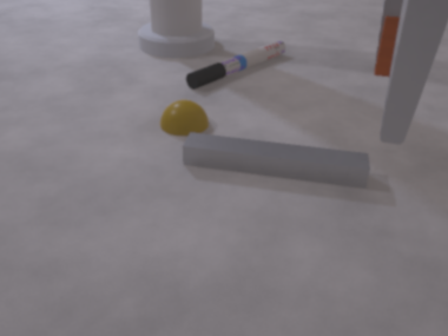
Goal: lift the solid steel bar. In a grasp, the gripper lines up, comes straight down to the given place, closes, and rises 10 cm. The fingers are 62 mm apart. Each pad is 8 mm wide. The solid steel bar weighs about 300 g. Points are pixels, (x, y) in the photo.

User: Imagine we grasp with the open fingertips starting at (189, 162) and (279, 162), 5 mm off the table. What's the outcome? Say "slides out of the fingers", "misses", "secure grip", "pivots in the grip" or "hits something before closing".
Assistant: hits something before closing
